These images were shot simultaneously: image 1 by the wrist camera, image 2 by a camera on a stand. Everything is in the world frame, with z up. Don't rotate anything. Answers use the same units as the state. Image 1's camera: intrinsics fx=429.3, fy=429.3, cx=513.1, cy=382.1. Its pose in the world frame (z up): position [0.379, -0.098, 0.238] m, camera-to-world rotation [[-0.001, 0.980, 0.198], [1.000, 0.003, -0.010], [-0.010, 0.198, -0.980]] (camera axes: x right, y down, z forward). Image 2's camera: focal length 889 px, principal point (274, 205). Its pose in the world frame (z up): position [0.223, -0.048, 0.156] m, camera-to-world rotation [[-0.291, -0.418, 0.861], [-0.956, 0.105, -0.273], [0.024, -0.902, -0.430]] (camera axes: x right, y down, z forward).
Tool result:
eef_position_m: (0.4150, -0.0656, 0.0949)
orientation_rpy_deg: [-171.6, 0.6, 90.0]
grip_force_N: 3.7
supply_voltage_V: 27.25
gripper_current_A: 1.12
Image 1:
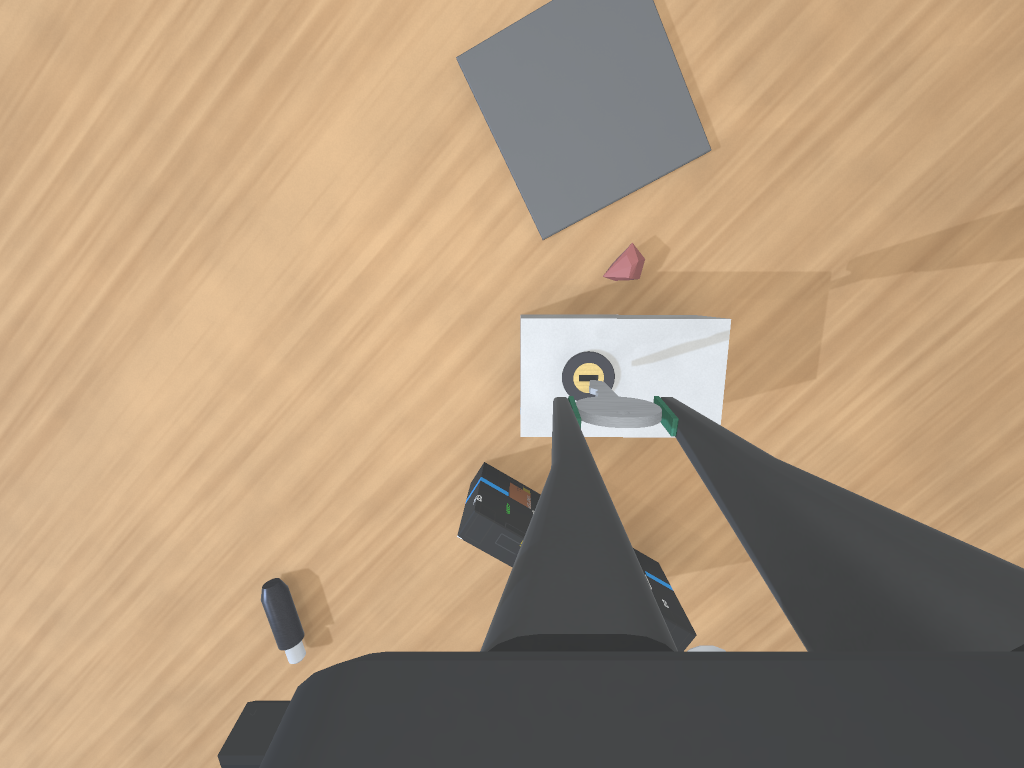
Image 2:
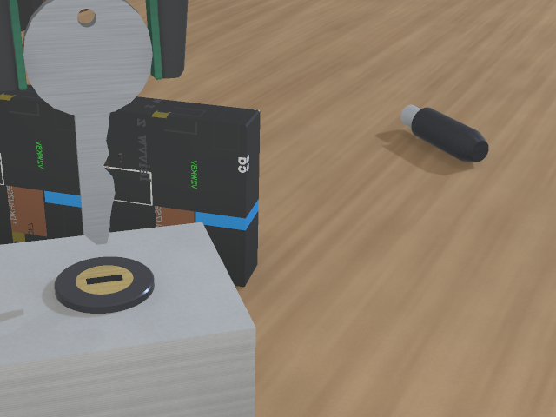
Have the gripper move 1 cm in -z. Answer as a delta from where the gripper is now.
(0.0000, 0.0000, -0.0100)

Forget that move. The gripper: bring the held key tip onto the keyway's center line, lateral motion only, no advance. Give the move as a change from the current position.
(-0.0001, -0.0002, 0.0000)
